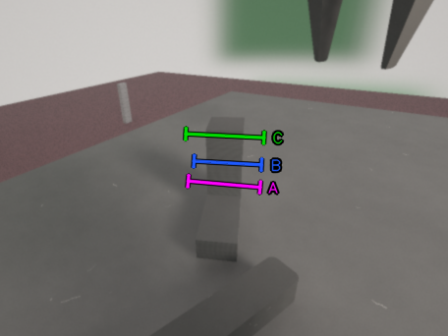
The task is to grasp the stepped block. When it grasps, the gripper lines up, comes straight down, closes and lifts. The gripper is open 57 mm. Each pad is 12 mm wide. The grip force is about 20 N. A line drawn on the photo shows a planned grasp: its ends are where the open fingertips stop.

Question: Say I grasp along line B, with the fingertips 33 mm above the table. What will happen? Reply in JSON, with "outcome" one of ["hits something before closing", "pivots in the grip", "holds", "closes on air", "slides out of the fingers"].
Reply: {"outcome": "holds"}
